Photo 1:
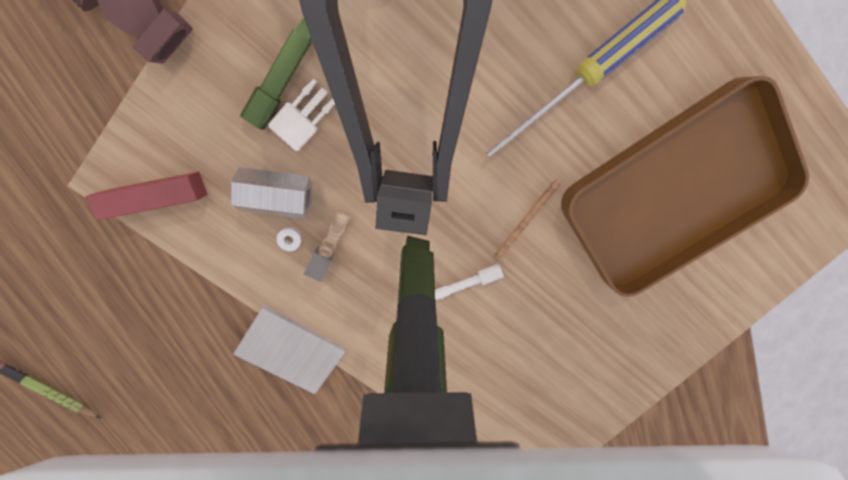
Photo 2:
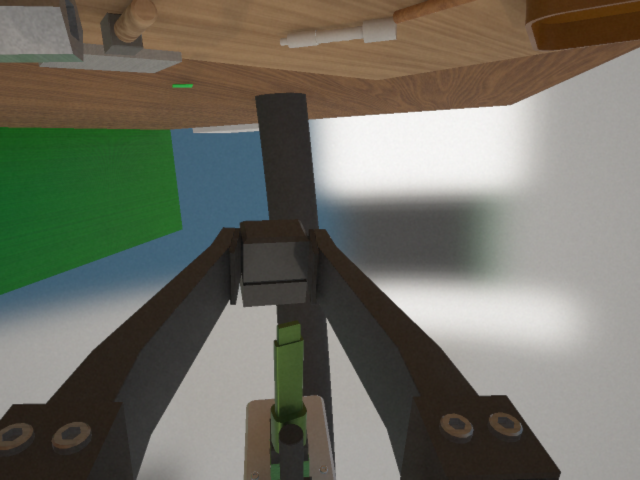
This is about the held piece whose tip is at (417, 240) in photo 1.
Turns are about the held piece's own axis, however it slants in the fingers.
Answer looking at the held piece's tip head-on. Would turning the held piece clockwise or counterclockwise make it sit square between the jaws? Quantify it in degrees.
17 degrees clockwise
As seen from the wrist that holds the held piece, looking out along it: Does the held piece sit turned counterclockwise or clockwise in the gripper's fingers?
clockwise
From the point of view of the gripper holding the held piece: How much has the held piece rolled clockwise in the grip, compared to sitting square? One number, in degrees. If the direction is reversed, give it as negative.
17
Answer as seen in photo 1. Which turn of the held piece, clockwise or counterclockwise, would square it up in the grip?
counterclockwise
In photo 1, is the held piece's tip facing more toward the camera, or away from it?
away
